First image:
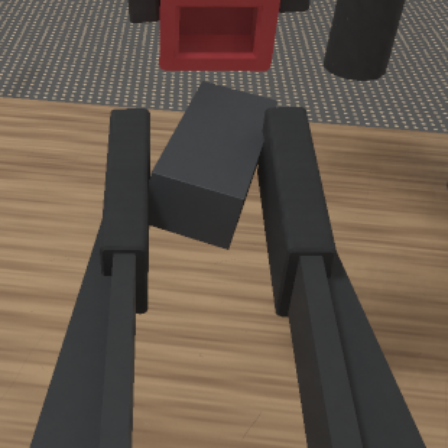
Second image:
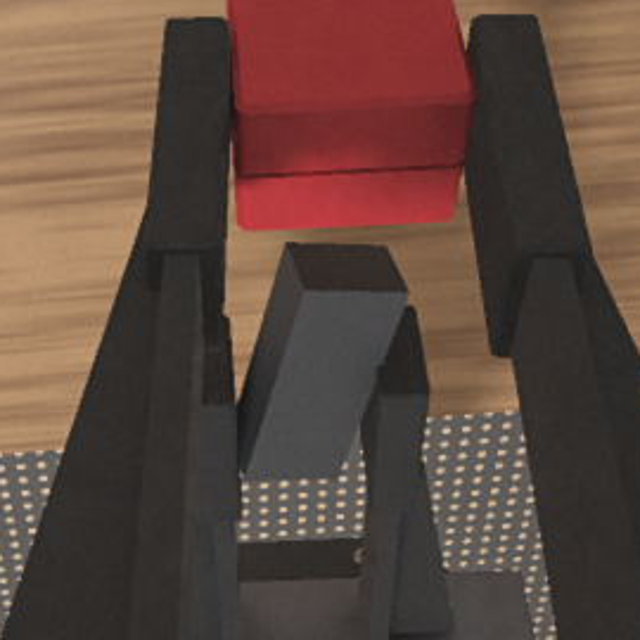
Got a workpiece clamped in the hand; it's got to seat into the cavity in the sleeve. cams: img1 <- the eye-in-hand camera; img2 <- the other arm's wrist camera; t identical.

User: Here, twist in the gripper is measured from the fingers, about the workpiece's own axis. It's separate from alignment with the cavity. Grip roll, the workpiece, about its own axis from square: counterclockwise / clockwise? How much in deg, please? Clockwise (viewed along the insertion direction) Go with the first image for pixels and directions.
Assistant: clockwise, 10°
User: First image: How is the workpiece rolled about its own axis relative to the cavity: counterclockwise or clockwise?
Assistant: clockwise
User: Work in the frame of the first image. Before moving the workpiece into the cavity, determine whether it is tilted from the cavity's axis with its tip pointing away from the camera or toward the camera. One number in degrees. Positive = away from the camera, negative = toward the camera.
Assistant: 15
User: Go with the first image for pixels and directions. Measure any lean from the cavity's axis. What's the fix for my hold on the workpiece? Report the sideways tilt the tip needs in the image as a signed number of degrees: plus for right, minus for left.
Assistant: -12°
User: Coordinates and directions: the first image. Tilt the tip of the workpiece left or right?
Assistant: Left
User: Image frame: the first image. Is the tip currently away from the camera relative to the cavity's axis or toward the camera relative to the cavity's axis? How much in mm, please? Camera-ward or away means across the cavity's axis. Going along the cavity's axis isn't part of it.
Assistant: away, 4 mm
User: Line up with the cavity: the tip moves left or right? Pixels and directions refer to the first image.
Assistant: left
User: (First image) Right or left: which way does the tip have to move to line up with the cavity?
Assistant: left
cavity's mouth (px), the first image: (217, 32)
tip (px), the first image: (233, 113)
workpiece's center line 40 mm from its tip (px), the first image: (196, 197)
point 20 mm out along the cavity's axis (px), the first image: (218, 78)
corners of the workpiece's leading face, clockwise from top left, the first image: (202, 80), (277, 100), (263, 145), (191, 125)
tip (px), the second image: (346, 266)
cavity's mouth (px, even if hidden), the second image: (336, 161)
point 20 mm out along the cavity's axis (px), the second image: (330, 247)
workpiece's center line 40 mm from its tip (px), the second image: (290, 434)
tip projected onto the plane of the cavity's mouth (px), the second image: (358, 144)
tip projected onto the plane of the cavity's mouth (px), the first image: (229, 43)
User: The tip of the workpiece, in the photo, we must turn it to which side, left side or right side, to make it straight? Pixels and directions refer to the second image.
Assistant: left
